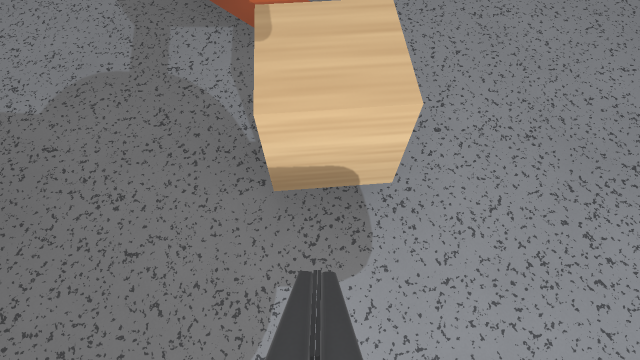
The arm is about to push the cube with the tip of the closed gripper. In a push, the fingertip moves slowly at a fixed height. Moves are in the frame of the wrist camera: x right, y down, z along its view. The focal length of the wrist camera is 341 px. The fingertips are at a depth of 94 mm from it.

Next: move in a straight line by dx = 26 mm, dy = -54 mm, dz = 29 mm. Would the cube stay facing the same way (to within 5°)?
No.
